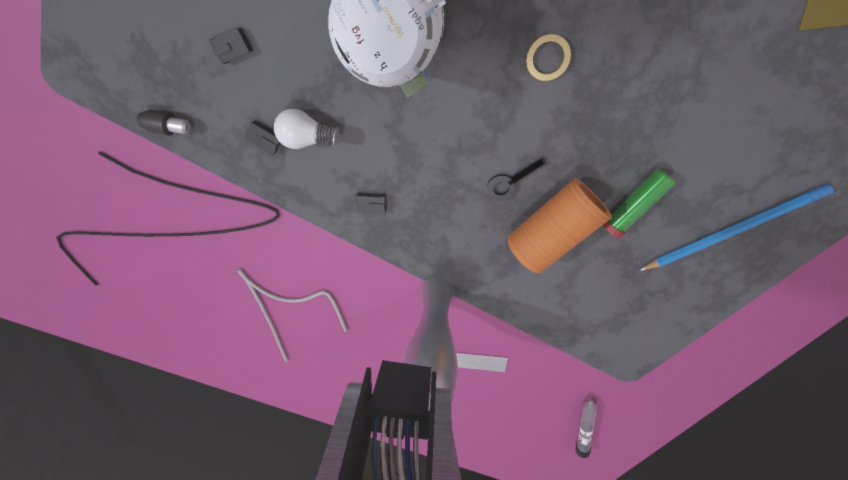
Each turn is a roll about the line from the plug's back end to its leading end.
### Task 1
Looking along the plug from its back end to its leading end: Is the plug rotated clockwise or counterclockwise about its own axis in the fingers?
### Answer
Clockwise

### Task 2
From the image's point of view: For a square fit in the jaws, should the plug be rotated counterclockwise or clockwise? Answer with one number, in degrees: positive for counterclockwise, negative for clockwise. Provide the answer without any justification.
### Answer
5.0

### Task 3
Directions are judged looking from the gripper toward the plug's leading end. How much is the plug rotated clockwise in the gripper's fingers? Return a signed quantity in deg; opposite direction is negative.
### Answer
5.0

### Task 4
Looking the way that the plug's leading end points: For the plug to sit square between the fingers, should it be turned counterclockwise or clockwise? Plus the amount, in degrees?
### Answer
Counterclockwise, 5.0 deg

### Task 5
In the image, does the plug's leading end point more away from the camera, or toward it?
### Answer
Away
